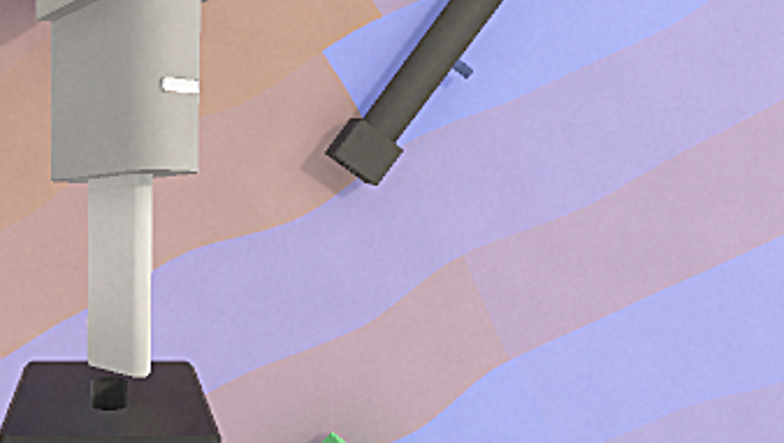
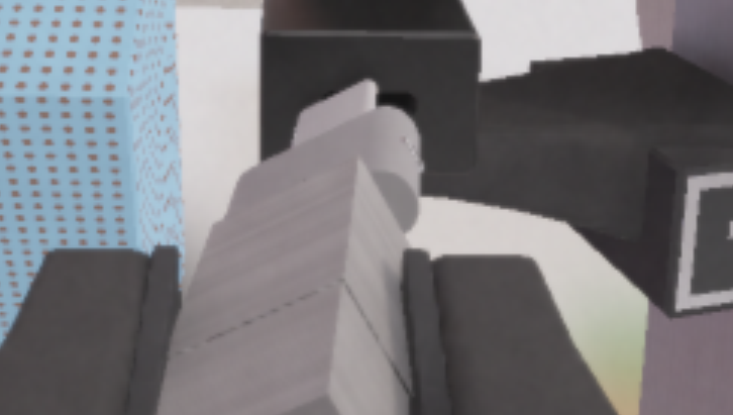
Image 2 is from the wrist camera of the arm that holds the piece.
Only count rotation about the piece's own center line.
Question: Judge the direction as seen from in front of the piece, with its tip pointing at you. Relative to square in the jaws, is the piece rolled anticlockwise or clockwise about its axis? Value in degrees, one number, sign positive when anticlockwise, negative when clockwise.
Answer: -30
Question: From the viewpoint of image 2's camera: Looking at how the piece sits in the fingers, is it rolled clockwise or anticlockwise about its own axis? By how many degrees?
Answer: 30° anticlockwise
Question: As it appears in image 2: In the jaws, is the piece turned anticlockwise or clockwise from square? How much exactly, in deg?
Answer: 30° anticlockwise
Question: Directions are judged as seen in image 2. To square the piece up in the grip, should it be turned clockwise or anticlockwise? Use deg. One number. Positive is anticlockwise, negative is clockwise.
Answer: -30
